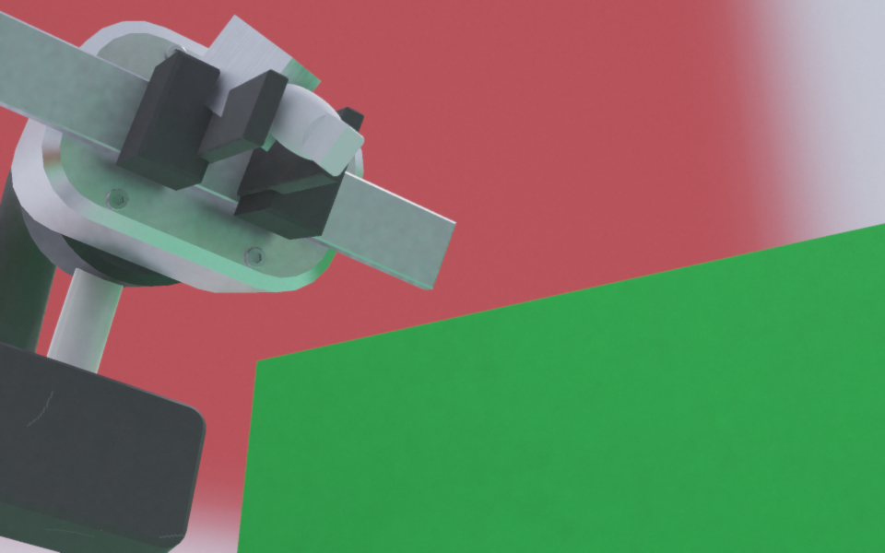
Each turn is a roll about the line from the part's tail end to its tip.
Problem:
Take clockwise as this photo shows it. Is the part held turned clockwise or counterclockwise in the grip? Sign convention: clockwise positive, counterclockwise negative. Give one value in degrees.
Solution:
13
